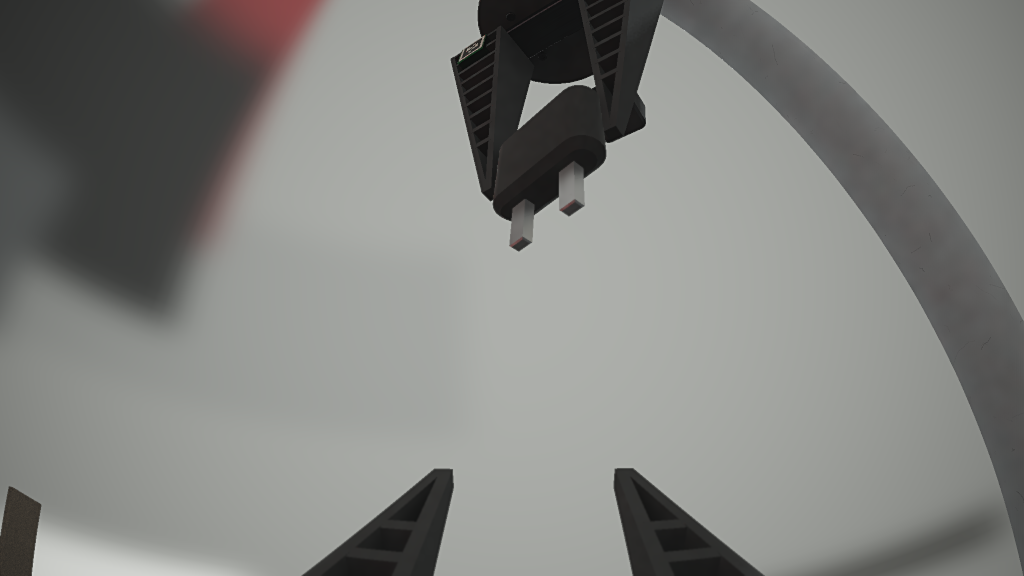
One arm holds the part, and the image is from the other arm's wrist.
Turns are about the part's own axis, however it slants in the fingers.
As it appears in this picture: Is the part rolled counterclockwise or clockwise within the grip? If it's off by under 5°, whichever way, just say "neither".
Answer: counterclockwise

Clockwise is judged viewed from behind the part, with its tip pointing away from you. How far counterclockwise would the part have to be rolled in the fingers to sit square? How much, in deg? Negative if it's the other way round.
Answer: 13

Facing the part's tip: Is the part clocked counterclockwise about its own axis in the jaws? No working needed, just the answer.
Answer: yes

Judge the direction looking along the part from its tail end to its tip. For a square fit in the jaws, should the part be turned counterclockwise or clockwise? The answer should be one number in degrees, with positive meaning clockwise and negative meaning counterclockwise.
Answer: -13
